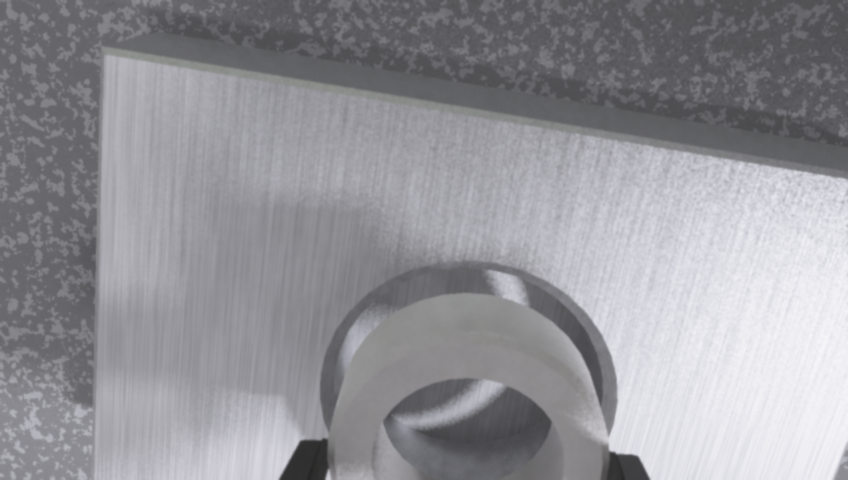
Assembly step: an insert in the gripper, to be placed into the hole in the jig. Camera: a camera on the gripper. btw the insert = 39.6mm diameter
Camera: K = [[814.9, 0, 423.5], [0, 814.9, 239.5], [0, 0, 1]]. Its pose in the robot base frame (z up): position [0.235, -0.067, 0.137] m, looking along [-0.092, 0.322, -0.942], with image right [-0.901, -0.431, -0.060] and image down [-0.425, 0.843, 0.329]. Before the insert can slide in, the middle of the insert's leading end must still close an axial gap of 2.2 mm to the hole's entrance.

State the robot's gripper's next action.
It's lined up and straight, so guide it straight in.
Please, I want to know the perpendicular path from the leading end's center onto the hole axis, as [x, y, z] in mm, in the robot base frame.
[0.3, -0.6, 0.0]
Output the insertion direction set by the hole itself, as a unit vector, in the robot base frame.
[0.00, 0.00, -1.00]
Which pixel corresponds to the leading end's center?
(466, 410)
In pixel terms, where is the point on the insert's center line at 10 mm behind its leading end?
(467, 446)
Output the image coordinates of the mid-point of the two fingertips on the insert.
(467, 457)
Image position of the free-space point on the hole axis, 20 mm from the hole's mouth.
(465, 475)
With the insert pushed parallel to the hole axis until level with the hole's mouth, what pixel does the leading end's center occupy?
(466, 403)
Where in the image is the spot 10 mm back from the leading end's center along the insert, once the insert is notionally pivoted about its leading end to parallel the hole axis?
(466, 447)
